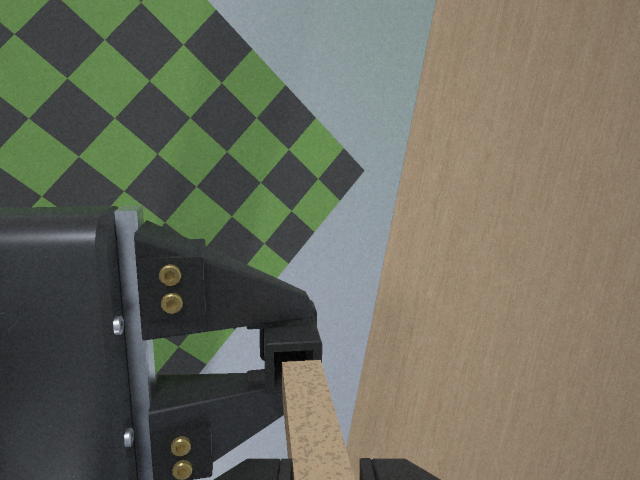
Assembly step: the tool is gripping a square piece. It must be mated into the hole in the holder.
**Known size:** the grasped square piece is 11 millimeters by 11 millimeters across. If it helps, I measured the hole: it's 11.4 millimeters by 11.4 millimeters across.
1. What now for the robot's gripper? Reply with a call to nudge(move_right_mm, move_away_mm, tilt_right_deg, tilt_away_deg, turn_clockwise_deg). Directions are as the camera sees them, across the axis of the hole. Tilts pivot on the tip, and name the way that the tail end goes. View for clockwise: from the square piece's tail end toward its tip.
nudge(-1.7, -1.0, 0, 0, 0)
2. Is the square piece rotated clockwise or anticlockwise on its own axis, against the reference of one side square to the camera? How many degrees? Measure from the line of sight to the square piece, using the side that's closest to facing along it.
10° clockwise
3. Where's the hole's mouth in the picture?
(293, 369)
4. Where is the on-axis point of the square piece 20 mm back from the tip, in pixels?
(309, 421)
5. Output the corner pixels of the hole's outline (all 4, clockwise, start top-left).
(274, 352), (313, 350), (312, 385), (274, 387)
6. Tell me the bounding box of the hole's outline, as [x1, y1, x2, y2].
[274, 350, 313, 387]
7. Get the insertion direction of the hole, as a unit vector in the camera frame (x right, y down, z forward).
[-0.14, -0.21, 0.97]
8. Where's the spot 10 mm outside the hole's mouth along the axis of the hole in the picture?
(296, 387)
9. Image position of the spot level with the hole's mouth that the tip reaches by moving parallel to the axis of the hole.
(300, 370)
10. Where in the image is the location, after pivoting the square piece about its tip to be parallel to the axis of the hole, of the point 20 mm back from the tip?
(309, 421)
